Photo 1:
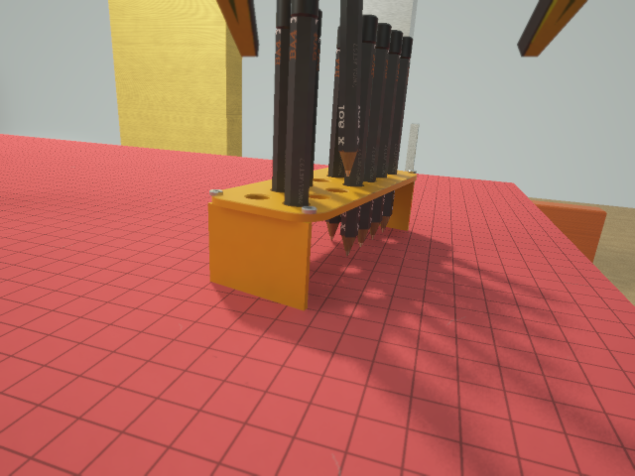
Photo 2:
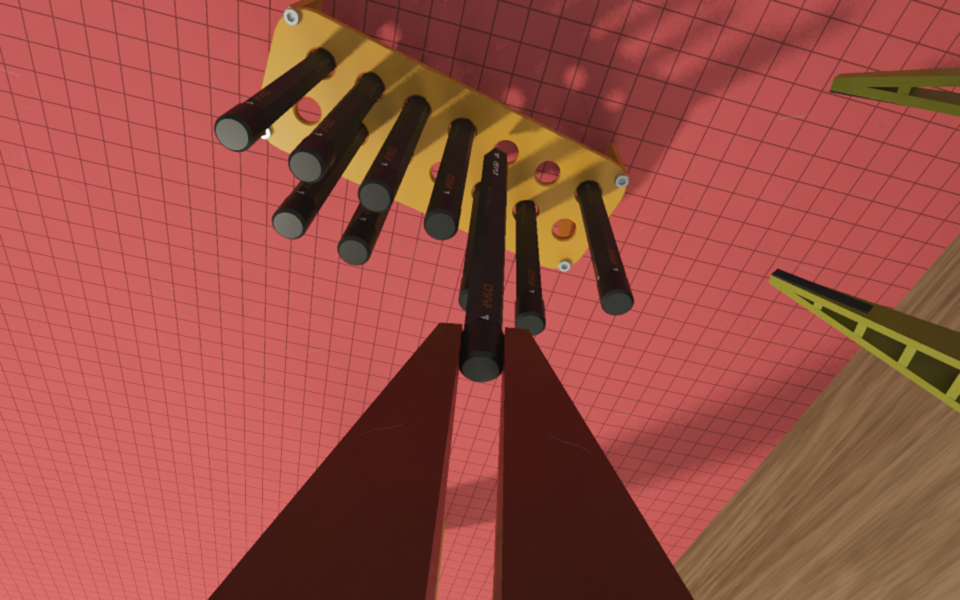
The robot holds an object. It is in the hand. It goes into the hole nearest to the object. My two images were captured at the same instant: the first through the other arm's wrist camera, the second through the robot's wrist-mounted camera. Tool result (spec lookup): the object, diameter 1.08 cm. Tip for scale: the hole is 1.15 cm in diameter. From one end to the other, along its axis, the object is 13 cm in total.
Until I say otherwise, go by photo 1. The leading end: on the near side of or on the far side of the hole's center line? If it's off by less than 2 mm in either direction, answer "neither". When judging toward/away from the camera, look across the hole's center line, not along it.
far side
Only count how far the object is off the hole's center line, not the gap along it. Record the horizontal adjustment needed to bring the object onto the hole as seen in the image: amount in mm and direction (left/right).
5.0 mm left
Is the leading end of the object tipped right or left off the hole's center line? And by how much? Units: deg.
3 deg right
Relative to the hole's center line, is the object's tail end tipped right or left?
left
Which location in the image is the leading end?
[347, 176]
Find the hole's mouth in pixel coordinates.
[337, 190]
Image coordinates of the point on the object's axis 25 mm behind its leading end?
[348, 127]
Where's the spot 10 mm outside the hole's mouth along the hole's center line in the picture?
[338, 171]
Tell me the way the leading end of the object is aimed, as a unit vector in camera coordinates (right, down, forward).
[0.01, 0.95, 0.30]
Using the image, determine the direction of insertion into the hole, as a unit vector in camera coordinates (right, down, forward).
[-0.05, 0.95, 0.31]
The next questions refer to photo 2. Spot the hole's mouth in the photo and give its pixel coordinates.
[505, 153]
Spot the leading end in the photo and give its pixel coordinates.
[497, 147]
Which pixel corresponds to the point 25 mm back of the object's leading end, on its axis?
[495, 173]
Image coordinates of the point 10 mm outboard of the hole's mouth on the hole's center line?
[505, 161]
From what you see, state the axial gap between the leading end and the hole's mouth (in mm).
7.0
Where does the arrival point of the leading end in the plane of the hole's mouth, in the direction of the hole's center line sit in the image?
[497, 141]
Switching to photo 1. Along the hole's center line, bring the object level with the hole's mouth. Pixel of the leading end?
[346, 189]
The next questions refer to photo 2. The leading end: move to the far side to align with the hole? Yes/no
yes
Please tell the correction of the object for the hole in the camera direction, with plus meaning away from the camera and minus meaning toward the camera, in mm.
+5.0 mm
